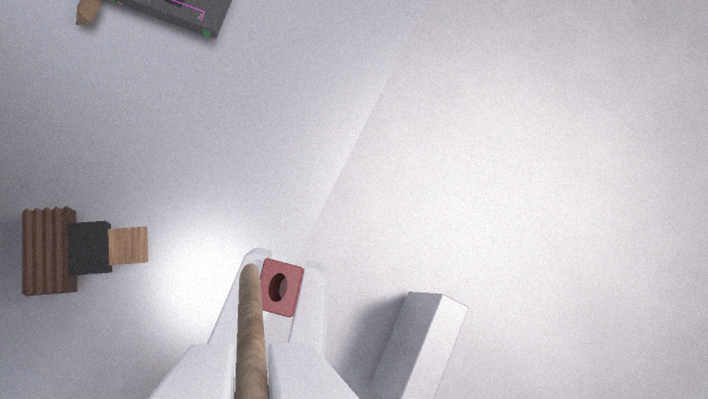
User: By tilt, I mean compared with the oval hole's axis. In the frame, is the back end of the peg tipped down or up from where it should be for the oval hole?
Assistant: down

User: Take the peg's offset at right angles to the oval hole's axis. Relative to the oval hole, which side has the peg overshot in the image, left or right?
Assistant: Left

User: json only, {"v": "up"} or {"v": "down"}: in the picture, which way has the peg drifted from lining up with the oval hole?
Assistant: {"v": "up"}

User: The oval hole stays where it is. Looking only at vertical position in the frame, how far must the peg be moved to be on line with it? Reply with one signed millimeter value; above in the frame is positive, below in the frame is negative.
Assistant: -2 mm

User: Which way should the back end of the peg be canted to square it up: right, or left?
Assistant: It should be canted left.

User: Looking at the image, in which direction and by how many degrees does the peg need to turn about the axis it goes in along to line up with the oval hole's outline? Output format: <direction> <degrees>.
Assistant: clockwise 6
